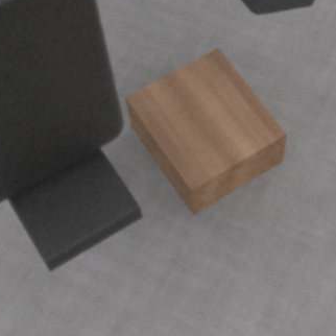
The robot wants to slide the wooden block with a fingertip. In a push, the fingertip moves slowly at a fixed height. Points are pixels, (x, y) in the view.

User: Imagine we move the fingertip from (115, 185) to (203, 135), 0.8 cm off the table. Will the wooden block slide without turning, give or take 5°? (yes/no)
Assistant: yes
